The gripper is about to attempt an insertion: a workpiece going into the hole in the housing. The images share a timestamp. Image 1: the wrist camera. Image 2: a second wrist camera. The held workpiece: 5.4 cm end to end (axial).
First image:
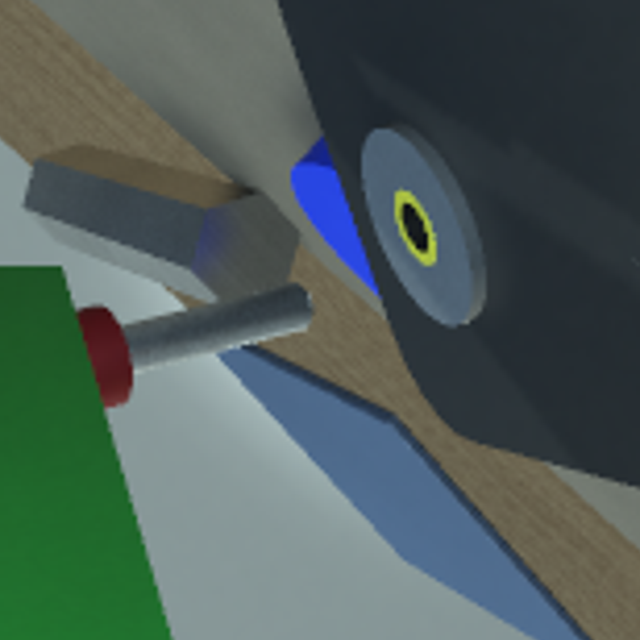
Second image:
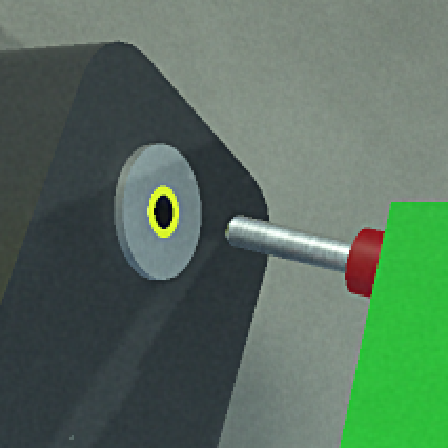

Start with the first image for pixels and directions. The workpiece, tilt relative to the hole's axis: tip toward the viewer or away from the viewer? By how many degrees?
away, 11 degrees
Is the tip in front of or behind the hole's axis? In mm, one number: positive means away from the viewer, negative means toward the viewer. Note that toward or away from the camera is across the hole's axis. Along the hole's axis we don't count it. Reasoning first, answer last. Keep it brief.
The first image: tip at x=304, y=304, hole at x=415, y=227
The second image: tip at x=232, y=229, hole at x=163, y=211
Let g be the gap along the axis, d the offset away from the first image's camera, and s the offset downward in the first image
s ≈ 2.4 mm
In the first image it looks 10.5 mm out along the axis: 0.93 g + 0.36 d = 10.5
In the second image it looks 2.4 mm across the axis (down is positive): -0.94 d - 0.34 s = 2.4
Solving: g = 12.6 mm, d = -3.4 mm
Answer: -3.4
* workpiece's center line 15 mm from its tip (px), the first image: x=142, y=346
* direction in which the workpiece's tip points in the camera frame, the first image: [0.92, -0.23, 0.31]
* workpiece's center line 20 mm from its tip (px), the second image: x=375, y=264
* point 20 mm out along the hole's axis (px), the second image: x=296, y=209
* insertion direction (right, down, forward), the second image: [-0.91, 0.00, 0.42]
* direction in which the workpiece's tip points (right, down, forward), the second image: [-0.91, -0.22, 0.34]
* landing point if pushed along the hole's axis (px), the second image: x=149, y=230
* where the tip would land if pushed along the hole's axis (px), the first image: x=440, y=247
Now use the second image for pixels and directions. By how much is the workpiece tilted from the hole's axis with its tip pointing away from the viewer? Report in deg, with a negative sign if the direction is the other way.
-3
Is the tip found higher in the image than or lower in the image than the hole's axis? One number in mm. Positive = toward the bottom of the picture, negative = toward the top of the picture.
2.4
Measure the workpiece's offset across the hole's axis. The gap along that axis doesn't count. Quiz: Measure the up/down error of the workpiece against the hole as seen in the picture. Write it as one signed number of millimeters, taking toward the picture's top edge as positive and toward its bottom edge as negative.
-2.4 mm
